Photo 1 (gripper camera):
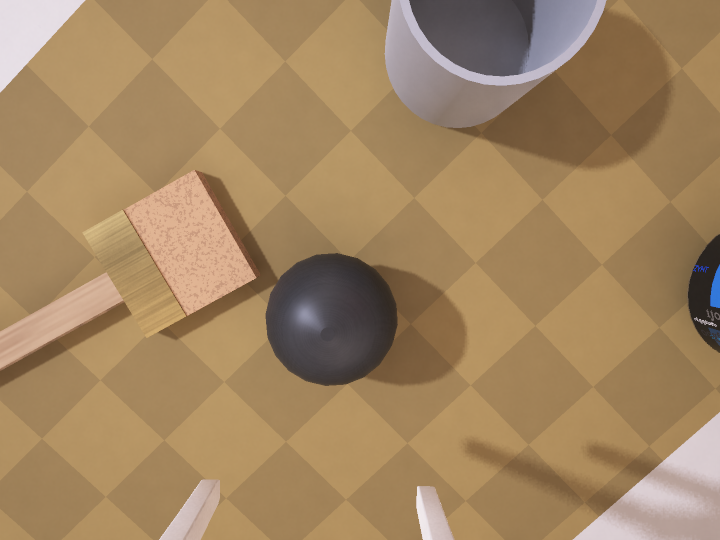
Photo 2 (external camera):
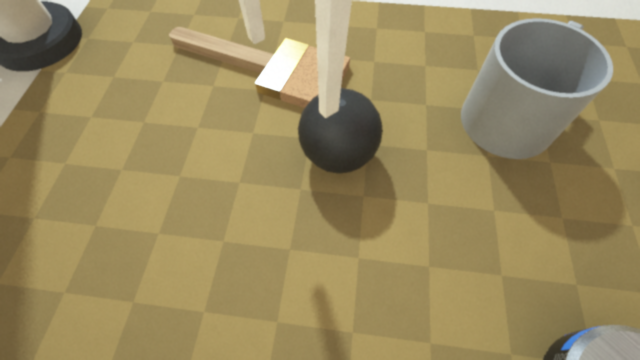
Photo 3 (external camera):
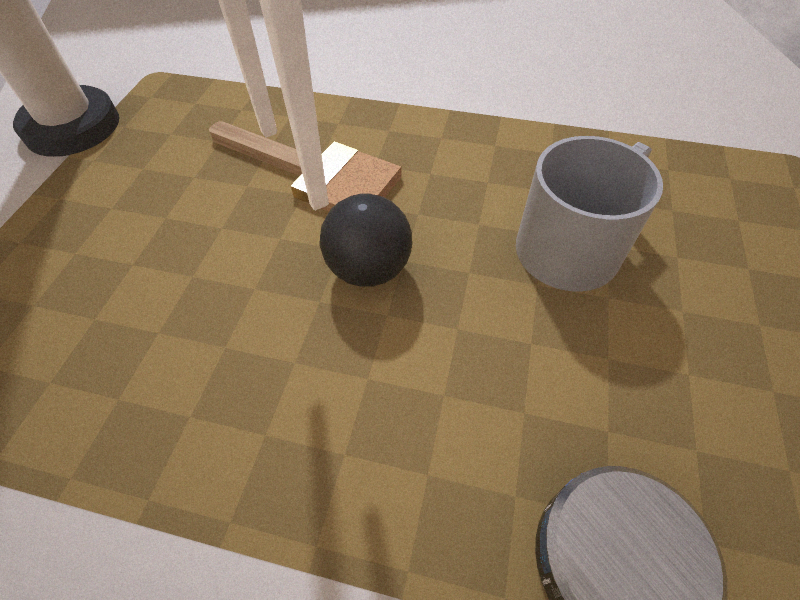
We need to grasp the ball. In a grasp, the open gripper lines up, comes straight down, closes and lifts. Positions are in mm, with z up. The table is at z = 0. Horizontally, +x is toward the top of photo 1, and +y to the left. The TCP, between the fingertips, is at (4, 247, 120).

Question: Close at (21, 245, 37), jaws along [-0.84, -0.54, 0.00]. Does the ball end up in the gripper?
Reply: No.
